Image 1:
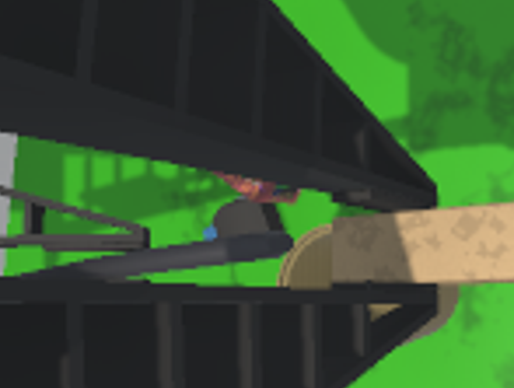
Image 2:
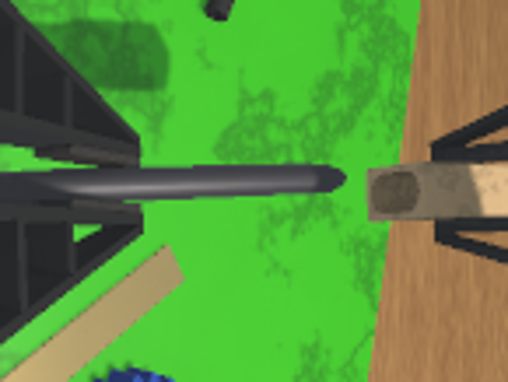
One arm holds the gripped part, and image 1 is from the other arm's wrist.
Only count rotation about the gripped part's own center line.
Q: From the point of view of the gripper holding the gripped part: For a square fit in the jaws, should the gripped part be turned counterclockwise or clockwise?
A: counterclockwise
